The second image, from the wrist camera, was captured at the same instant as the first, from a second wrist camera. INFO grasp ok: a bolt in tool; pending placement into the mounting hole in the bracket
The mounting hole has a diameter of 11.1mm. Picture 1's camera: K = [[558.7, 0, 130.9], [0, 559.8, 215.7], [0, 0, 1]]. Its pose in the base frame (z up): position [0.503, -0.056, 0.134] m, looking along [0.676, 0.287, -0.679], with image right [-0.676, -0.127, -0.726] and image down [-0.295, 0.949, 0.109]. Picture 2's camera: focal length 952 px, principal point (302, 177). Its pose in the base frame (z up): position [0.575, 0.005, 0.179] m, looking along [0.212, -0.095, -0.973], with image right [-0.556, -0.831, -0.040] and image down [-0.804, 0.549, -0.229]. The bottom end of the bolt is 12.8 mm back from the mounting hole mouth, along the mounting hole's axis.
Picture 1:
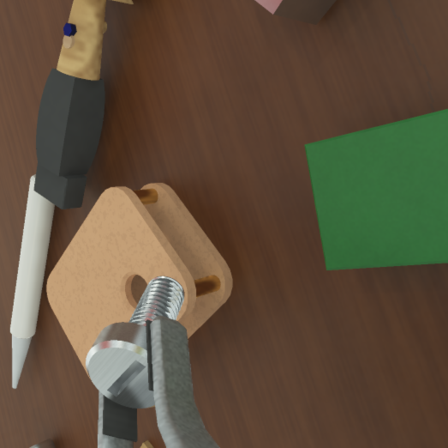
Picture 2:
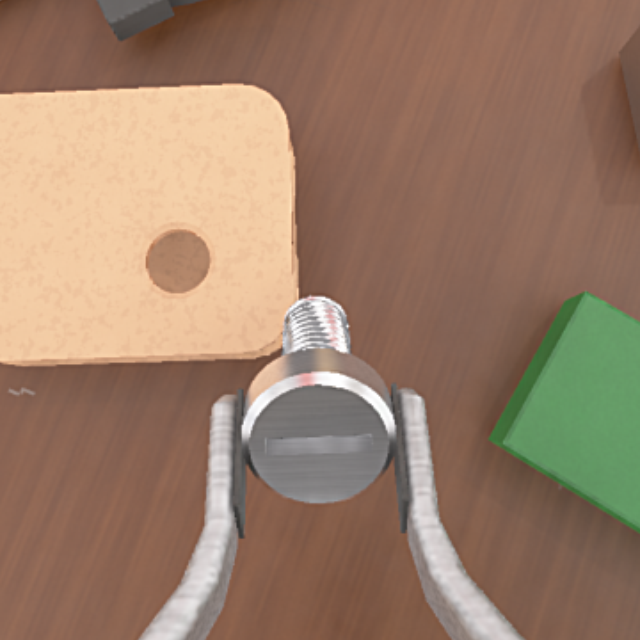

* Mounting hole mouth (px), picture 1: (134, 293)
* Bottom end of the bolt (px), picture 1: (166, 290)
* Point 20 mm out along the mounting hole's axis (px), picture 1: (83, 307)
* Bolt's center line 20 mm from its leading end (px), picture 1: (141, 344)
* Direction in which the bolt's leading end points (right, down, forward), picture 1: [0.33, -0.49, 0.81]
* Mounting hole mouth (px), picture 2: (176, 260)
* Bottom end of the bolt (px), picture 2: (315, 323)
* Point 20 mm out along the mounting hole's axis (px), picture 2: (154, 240)
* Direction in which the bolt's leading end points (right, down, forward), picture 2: [0.00, -0.33, 0.94]
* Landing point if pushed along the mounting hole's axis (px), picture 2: (317, 329)
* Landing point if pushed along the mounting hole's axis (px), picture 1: (199, 281)
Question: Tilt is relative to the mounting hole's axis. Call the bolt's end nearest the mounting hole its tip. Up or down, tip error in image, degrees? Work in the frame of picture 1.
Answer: Up 29°
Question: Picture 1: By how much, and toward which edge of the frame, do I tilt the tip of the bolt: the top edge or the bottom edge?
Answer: 29° toward the bottom edge
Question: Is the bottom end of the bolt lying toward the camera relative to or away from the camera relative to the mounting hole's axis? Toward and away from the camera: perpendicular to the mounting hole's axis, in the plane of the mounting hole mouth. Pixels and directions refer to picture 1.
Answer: Toward
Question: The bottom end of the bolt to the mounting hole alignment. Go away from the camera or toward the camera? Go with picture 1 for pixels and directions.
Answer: Away
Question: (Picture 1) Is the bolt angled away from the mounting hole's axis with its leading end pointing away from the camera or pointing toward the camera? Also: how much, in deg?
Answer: Away, 16°
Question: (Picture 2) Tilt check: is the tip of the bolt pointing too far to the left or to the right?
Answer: left
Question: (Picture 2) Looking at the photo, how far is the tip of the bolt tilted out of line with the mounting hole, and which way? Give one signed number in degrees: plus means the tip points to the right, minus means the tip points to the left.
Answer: -2°
